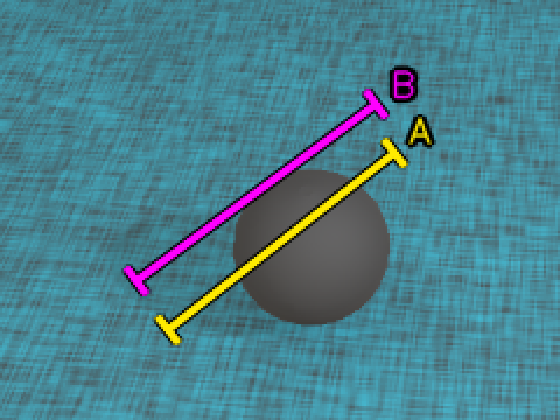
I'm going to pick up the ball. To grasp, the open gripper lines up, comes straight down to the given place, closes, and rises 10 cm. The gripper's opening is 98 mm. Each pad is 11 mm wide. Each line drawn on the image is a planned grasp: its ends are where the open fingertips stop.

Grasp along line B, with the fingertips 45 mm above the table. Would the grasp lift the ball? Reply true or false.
false
